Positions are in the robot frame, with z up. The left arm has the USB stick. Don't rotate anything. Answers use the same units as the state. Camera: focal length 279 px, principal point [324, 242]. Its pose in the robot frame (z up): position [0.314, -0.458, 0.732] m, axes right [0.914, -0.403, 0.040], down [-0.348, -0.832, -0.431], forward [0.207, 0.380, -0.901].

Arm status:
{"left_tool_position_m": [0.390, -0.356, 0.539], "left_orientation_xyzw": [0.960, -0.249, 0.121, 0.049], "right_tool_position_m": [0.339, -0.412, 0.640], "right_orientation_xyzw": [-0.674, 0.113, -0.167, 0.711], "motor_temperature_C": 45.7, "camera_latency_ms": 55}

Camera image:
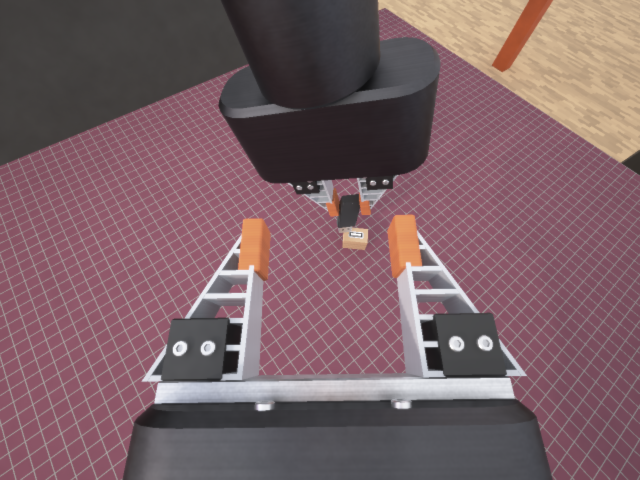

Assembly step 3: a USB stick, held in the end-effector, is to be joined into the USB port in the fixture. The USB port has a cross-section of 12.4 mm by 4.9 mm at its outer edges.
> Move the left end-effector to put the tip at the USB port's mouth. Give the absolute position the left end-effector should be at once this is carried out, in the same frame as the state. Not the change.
[0.398, -0.364, 0.538]
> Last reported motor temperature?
45.7 C
